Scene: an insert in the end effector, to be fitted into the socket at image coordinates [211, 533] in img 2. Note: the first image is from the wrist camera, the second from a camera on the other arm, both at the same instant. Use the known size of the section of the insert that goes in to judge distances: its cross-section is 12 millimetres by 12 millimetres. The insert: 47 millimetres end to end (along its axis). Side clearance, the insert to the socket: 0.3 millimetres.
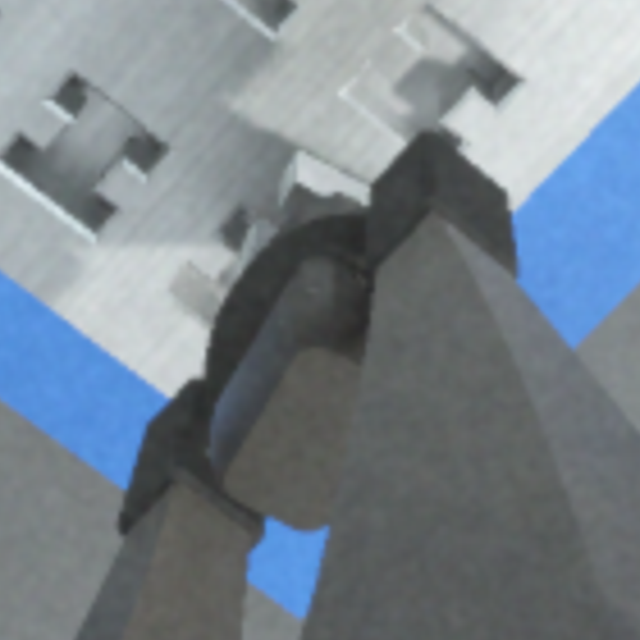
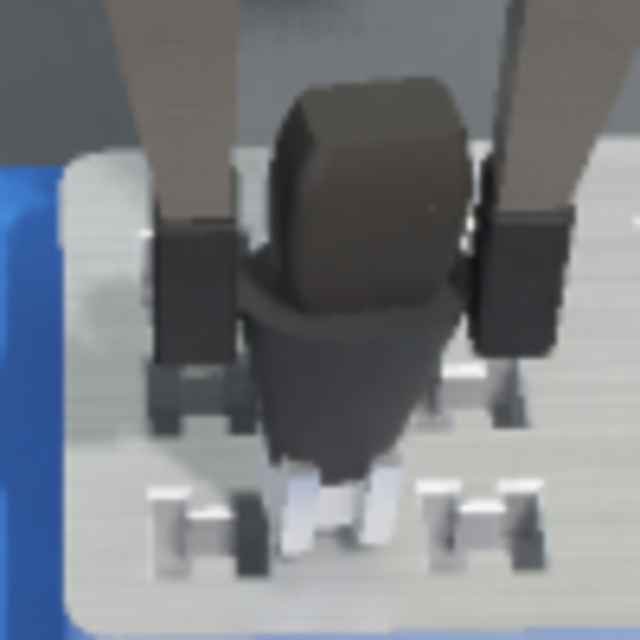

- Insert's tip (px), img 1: [321, 224]
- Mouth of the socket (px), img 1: [249, 286]
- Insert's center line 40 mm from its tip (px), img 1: [314, 399]
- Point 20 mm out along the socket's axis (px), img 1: [229, 377]
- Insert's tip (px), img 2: [320, 510]
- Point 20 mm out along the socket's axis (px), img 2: [215, 382]
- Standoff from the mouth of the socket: 3 mm
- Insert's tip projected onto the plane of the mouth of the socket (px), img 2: [319, 533]
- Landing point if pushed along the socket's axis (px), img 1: [323, 212]

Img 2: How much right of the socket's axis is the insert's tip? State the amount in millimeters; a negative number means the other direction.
+11

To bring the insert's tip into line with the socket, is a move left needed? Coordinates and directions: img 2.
Yes

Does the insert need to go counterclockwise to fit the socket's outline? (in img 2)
No

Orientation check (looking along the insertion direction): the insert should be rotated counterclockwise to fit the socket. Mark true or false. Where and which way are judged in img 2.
False

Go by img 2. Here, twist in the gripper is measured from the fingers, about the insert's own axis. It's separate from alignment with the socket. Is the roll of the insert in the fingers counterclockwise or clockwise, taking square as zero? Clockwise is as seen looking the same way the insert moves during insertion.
Counterclockwise

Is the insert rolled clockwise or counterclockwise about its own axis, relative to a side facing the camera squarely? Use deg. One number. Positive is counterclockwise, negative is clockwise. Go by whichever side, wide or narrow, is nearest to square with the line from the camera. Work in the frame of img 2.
+20

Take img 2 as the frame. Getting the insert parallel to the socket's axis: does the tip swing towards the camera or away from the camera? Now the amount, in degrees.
0°

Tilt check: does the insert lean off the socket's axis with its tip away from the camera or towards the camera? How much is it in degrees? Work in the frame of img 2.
0°

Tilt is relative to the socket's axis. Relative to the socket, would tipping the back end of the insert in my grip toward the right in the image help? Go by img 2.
No

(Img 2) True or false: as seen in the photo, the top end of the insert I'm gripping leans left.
False

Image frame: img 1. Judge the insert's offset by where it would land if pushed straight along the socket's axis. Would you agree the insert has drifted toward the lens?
Yes

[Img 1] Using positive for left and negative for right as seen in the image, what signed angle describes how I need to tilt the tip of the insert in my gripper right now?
-2°
